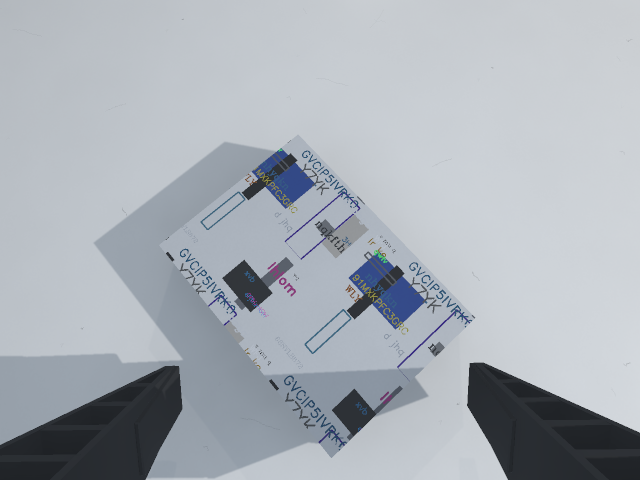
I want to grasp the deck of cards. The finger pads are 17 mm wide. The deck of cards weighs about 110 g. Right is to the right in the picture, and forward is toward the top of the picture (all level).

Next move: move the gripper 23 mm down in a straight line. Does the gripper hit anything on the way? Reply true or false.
true
